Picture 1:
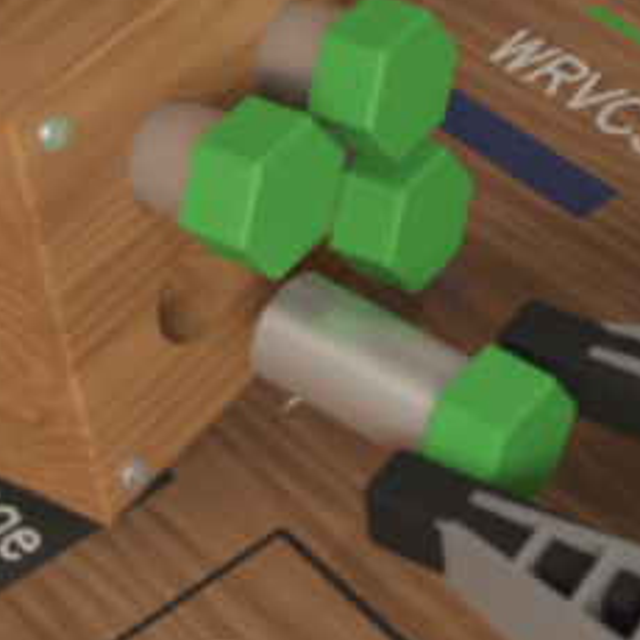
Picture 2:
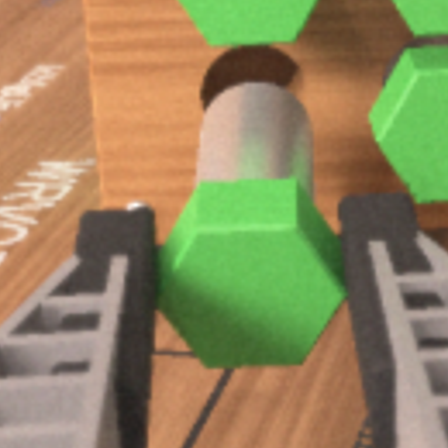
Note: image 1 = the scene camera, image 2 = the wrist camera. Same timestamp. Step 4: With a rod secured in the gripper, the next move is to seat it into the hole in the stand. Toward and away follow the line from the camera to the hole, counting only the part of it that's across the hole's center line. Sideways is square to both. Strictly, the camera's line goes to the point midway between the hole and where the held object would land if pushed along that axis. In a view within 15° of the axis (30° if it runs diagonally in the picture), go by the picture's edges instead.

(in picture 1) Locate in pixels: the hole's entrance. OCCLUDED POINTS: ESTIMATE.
(196, 289)
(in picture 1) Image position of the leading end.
(288, 324)
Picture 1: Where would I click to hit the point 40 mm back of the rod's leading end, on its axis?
(526, 456)
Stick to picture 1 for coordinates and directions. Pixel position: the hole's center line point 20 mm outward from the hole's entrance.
(309, 333)
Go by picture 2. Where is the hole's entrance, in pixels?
(254, 94)
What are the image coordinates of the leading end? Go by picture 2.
(257, 132)
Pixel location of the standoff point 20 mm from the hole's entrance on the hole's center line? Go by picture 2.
(258, 143)
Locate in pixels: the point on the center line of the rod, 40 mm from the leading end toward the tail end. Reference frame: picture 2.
(249, 298)
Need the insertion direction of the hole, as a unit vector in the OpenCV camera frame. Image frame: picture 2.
[-0.09, -0.34, 0.94]
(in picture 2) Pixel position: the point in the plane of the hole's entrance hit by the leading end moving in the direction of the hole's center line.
(254, 93)
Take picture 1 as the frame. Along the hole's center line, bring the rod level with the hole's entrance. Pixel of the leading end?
(195, 288)
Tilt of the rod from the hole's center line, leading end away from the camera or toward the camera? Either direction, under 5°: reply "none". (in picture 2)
toward
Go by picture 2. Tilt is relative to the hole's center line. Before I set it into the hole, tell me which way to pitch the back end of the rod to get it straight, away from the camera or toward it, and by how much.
Toward the camera by 7°
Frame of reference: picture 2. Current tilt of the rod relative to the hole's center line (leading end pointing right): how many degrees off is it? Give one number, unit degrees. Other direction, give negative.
+3
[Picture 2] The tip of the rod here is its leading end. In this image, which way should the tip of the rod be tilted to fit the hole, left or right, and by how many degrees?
Left, 3 degrees
